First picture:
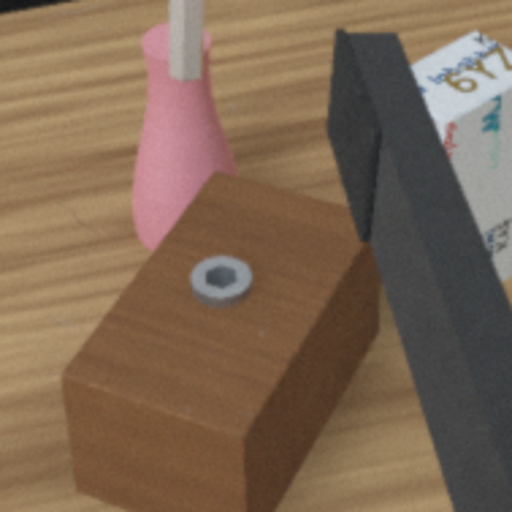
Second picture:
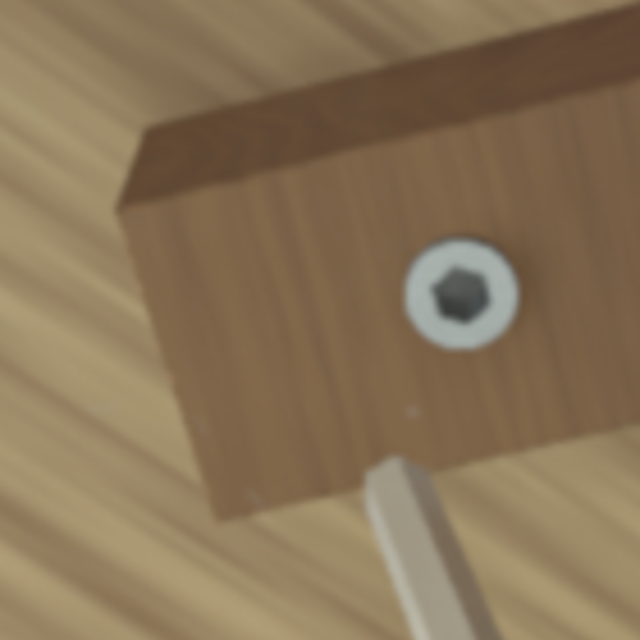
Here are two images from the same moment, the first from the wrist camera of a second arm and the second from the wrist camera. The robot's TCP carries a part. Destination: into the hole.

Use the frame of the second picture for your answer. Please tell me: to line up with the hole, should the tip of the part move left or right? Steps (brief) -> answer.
Leading end at (395, 487), hole at (461, 295)
Gap along the axis ≈ 52.3 mm
Pushed straight in, it lands at (403, 294)
Its miss has a component of 58.2 px left
Scale that way ≈ 9.23 px/mm
Offset = 58.2 / 9.23 = 6.3 mm
Final answer: right

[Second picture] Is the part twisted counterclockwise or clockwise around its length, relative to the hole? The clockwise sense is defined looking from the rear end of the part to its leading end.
clockwise

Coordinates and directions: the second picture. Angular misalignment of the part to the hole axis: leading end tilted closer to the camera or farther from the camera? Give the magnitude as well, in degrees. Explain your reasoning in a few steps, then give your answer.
Leading end at (395, 487)
30 mm back along its center line: (450, 620)
If it were straight, that would be at (390, 638)
The difference has a component of 15.8 px closer to the camera
At about 11.27 px/mm, that's 15.8 / 11.27 = 1.4 mm
Its rear end leans asin(1.4 / 30) = 3° that way, so its leading end points farther from the camera
Final answer: farther, 3 deg

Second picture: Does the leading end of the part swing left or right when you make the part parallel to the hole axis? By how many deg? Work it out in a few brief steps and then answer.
Leading end at (395, 487)
30 mm back along its center line: (450, 620)
If it were straight, that would be at (390, 638)
The difference has a component of 60.2 px right
At about 12.58 px/mm, that's 60.2 / 12.58 = 4.8 mm
Its rear end leans asin(4.8 / 30) = 9° that way, so its leading end points left
Final answer: right, 9 deg

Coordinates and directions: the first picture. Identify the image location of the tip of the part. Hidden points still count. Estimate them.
(186, 74)

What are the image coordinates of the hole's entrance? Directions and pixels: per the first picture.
(221, 276)

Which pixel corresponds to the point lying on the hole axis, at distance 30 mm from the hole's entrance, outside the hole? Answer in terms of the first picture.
(214, 156)

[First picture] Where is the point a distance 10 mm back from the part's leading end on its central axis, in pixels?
(187, 23)

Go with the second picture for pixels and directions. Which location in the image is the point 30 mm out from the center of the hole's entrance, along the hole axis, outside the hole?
(463, 397)

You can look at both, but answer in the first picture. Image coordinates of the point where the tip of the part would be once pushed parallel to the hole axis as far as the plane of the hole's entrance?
(200, 293)
